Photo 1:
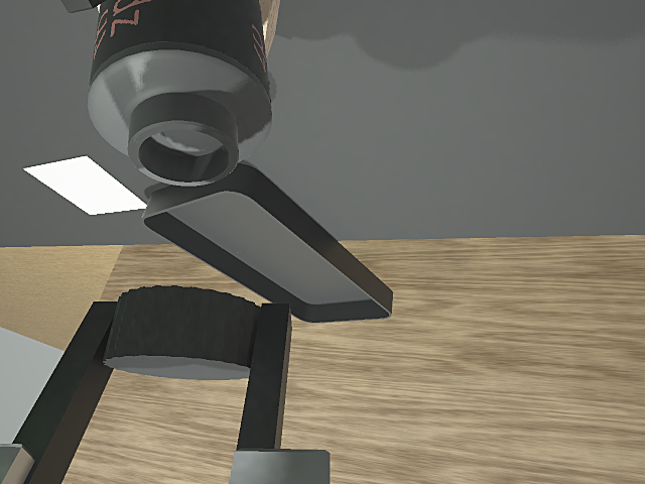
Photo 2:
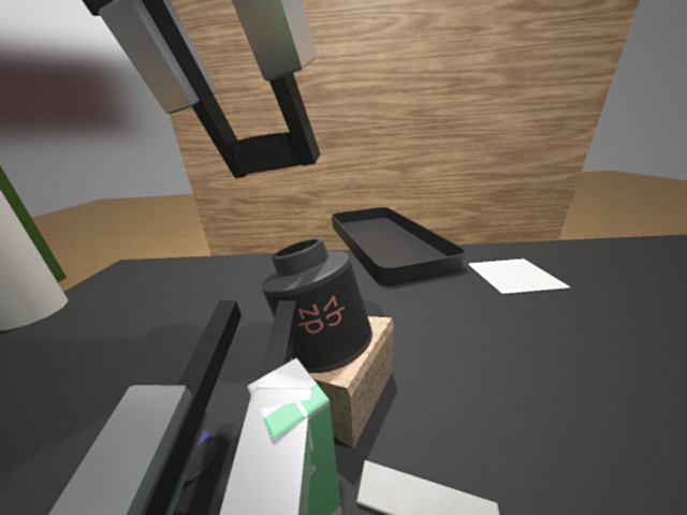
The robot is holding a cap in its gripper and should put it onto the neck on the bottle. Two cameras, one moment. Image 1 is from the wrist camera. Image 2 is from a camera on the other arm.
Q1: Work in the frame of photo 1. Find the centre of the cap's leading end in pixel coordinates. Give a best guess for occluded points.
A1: (194, 308)
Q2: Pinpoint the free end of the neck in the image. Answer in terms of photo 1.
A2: (185, 158)
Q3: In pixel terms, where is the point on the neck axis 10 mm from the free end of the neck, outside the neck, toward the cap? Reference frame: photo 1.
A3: (185, 186)
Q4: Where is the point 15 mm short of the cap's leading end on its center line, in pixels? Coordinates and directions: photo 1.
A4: (184, 366)
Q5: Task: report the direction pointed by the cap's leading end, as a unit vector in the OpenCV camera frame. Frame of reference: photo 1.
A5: [0.03, -0.89, 0.45]
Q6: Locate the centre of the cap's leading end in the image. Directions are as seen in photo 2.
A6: (274, 169)
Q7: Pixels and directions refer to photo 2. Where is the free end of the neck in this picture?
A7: (296, 247)
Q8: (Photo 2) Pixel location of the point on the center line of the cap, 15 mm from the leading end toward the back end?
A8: (268, 140)
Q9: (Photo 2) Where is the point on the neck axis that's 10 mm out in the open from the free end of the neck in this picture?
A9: (290, 231)
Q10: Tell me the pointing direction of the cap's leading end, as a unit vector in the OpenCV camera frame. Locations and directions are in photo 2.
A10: [0.15, 0.93, 0.34]
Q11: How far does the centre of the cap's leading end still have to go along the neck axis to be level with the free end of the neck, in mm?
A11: 45 mm
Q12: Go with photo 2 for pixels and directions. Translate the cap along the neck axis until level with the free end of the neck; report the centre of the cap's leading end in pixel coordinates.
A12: (301, 243)
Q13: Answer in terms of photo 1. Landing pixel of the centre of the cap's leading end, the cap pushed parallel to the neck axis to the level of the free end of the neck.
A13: (193, 171)
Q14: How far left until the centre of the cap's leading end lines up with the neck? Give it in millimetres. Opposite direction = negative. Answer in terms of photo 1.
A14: 2
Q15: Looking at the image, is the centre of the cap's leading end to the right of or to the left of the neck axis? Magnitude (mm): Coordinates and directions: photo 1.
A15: Right, 2 mm
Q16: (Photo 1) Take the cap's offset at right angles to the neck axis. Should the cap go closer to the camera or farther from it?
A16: Closer
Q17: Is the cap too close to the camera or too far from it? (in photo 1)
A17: Too far
